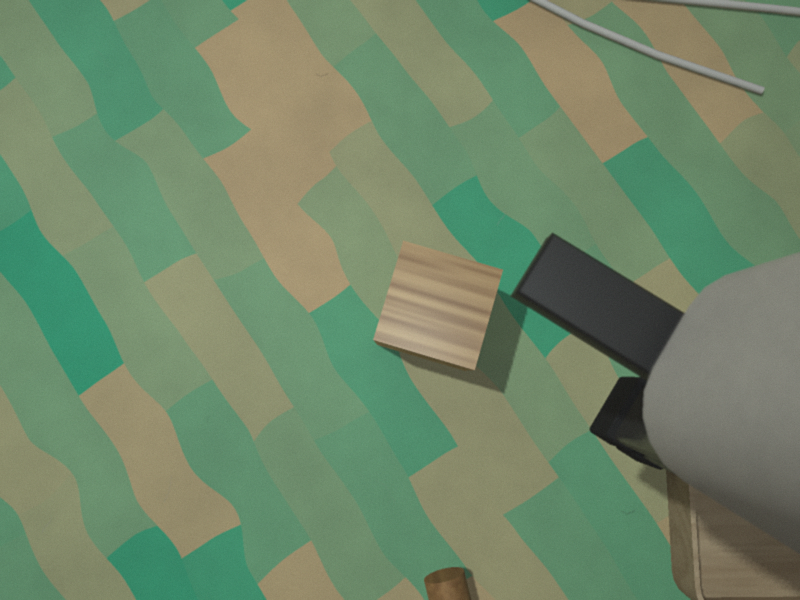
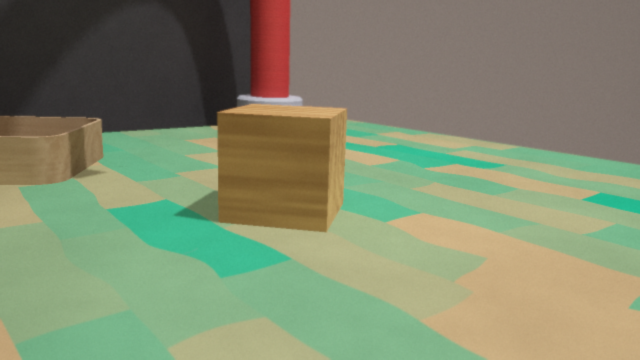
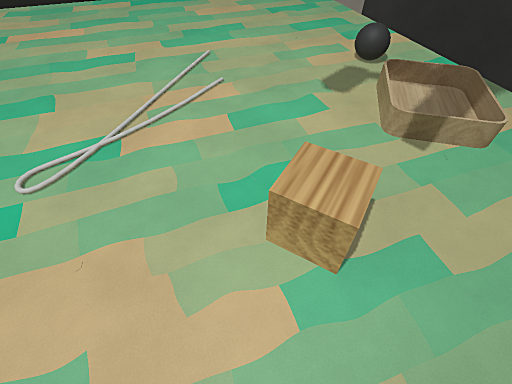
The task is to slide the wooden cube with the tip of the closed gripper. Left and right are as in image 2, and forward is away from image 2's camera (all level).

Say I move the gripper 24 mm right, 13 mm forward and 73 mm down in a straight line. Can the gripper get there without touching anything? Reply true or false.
true
